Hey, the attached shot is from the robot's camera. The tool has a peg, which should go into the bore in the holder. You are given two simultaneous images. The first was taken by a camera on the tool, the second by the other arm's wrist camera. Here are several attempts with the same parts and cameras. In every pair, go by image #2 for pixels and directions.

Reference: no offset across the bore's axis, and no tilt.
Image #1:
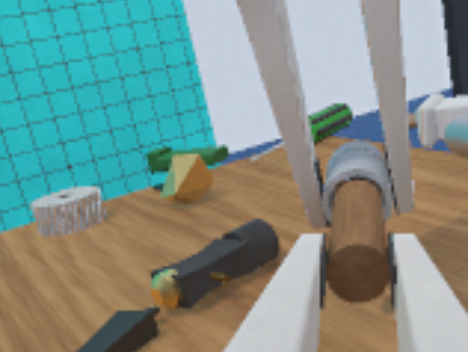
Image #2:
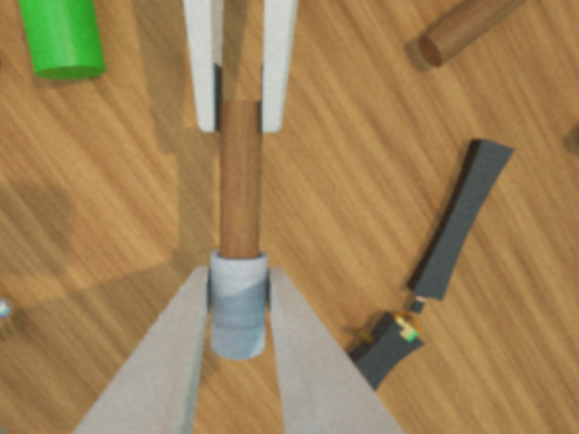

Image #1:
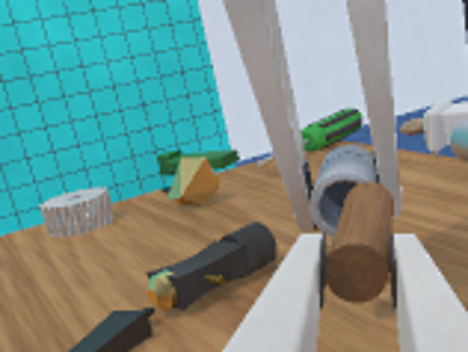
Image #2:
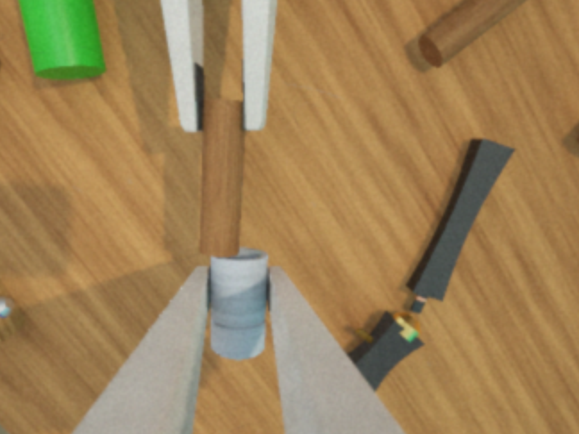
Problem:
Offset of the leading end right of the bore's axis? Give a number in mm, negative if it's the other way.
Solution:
-7.0

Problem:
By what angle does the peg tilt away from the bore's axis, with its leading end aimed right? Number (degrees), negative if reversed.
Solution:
-2

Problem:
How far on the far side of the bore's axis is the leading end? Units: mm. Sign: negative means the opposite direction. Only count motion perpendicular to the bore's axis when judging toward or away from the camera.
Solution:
0.7
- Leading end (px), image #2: (219, 251)

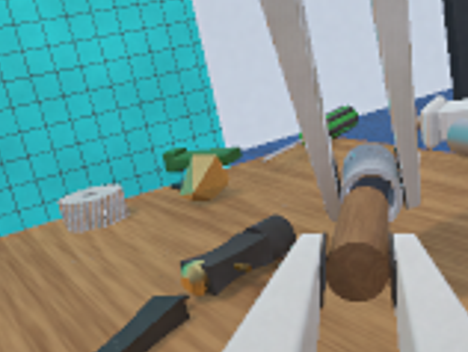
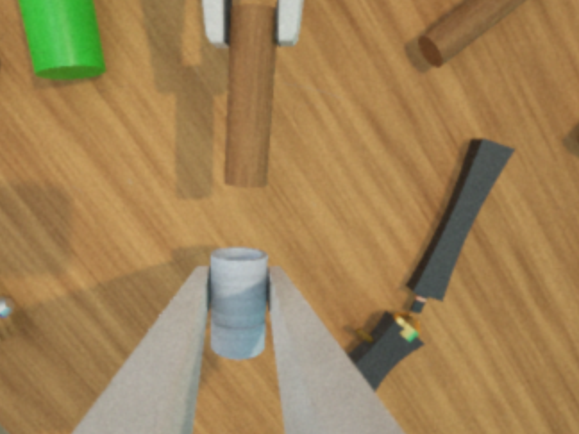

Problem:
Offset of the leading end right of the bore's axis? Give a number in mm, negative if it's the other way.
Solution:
1.6

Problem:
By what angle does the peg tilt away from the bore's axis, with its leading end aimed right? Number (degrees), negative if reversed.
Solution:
-2

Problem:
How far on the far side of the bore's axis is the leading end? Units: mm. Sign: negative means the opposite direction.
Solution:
-4.6
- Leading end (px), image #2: (245, 184)

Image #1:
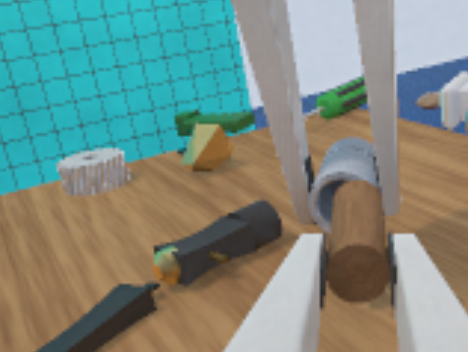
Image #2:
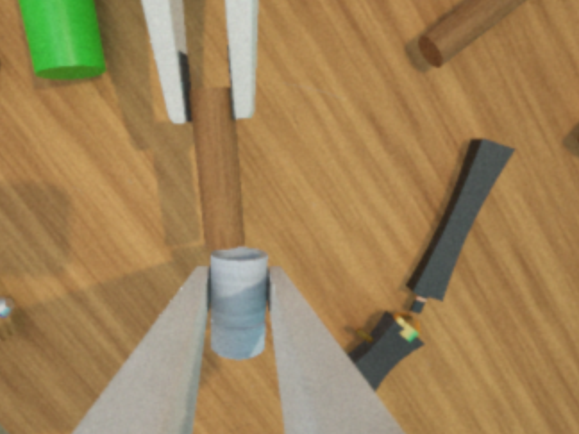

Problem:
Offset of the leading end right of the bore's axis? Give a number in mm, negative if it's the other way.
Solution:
-4.9

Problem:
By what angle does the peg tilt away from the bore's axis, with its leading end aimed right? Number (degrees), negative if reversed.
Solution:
5

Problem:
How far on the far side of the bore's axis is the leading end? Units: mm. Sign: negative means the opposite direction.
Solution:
-1.2
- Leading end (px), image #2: (225, 244)

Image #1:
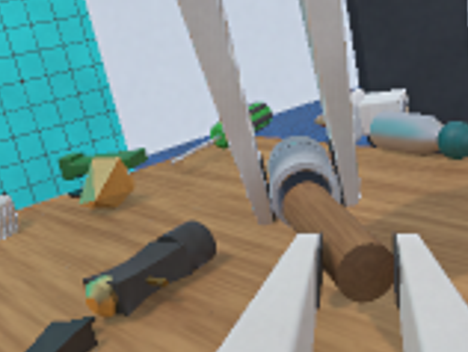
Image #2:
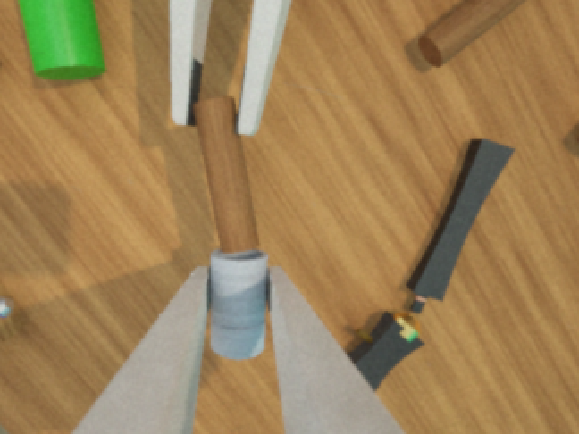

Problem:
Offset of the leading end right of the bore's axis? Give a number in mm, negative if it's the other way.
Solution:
0.4

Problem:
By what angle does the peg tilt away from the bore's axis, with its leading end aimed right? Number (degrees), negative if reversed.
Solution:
11

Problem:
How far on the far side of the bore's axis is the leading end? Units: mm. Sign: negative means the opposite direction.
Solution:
2.1
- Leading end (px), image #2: (240, 248)

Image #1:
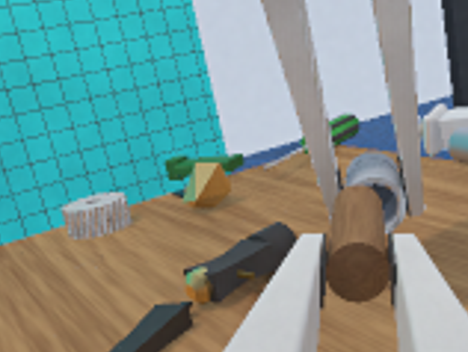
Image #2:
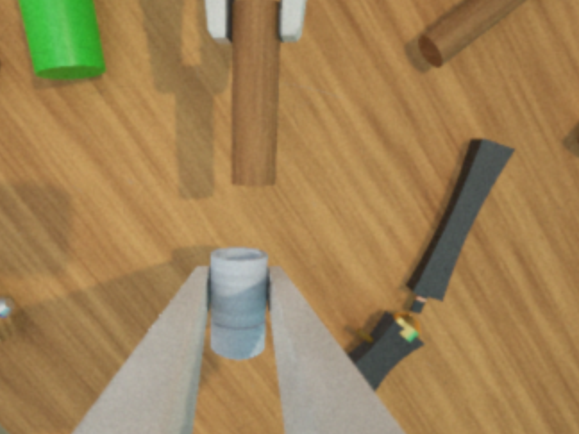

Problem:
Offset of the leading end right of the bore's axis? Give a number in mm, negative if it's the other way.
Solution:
4.2

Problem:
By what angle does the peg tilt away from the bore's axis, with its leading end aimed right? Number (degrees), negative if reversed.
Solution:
0

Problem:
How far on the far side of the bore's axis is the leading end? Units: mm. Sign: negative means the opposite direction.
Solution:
-8.4
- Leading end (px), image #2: (253, 183)
